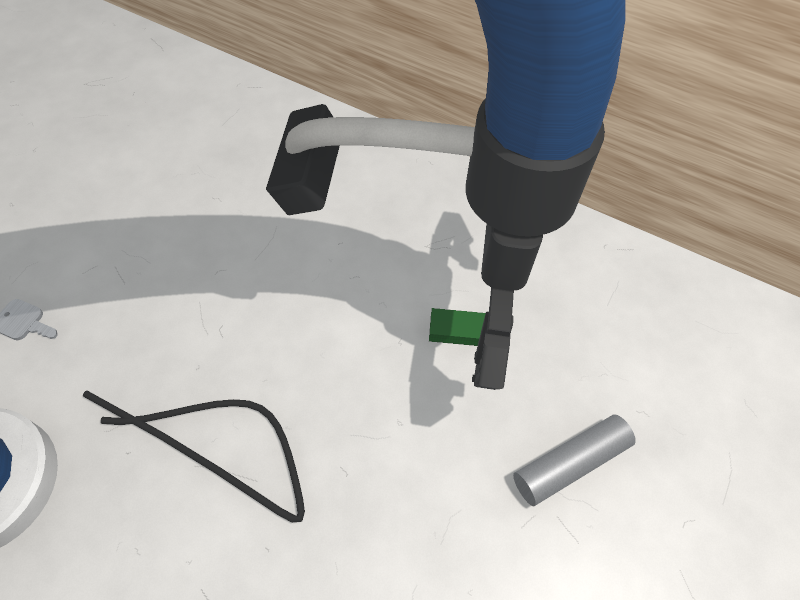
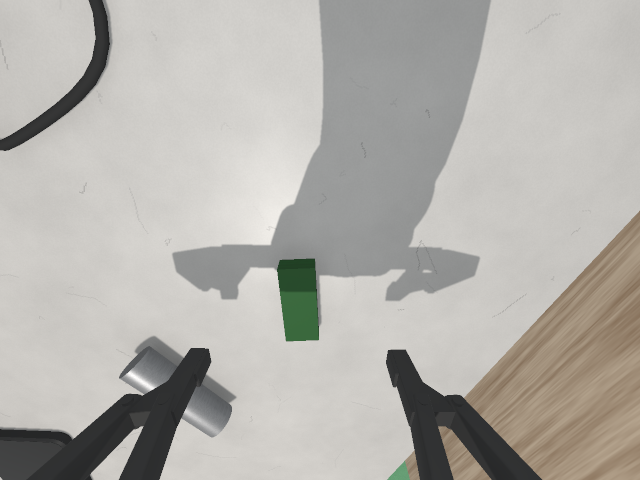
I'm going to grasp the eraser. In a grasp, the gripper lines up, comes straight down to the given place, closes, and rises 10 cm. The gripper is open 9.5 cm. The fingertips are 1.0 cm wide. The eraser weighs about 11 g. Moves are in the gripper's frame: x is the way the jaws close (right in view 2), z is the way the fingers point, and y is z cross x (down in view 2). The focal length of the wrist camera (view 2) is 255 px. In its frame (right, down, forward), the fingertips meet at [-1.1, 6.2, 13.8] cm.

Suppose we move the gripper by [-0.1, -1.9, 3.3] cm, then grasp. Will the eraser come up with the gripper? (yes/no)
yes

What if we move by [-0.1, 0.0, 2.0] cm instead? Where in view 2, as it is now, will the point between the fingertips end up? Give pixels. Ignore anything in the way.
[298, 328]

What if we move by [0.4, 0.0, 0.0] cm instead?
[306, 355]

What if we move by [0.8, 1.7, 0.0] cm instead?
[313, 377]

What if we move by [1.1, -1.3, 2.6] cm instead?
[319, 305]
